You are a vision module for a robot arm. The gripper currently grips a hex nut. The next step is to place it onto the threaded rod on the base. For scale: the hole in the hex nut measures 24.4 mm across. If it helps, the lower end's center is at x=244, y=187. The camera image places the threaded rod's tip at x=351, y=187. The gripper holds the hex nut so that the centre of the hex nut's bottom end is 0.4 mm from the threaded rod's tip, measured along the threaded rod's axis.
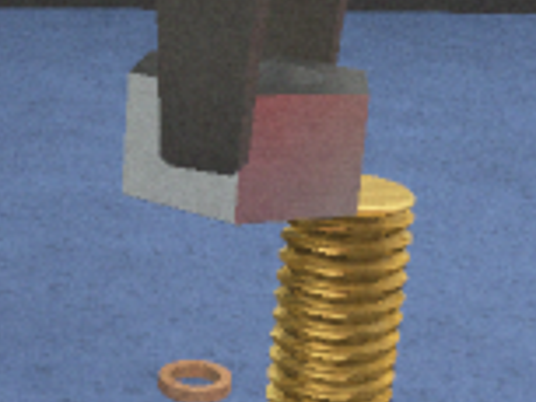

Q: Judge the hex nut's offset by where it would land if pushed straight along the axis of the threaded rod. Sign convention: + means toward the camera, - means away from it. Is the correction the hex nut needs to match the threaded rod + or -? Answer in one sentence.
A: The correction is -.

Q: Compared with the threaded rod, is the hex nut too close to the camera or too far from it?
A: Too close

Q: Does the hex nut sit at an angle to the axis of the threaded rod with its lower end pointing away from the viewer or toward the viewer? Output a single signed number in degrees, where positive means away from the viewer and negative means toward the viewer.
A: 0

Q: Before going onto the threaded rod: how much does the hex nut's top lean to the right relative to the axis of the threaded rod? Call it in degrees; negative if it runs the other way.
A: -1
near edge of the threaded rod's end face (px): x=352, y=204
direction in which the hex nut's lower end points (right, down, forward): [-0.09, 0.98, 0.20]
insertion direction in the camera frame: [-0.10, 0.97, 0.20]
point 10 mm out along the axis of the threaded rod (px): x=357, y=133
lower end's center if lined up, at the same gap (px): x=351, y=185
